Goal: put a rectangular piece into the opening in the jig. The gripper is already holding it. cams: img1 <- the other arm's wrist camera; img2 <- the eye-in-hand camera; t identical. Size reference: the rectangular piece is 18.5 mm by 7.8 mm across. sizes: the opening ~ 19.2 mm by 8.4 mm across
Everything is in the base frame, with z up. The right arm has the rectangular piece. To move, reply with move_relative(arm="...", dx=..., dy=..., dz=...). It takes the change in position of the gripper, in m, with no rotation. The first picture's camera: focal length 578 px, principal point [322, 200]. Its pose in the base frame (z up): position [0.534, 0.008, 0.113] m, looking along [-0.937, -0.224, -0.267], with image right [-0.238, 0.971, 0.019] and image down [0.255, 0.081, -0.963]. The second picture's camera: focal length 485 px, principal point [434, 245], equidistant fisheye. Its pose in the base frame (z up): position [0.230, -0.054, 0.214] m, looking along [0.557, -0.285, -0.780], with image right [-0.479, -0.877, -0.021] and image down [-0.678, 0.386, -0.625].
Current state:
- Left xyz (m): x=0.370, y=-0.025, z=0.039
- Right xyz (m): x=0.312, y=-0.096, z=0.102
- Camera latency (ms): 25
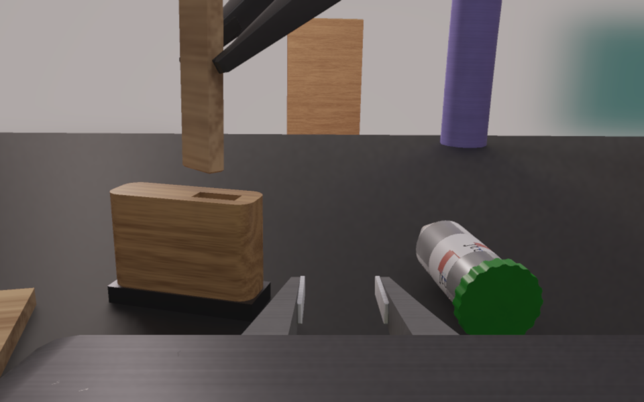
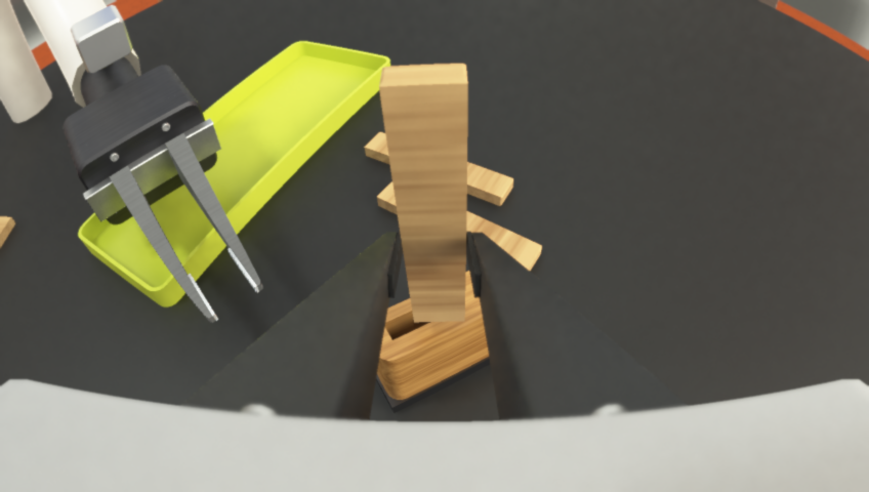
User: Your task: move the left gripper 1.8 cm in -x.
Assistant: move_relative(arm="left", dx=-0.018, dy=0.000, dz=0.000)
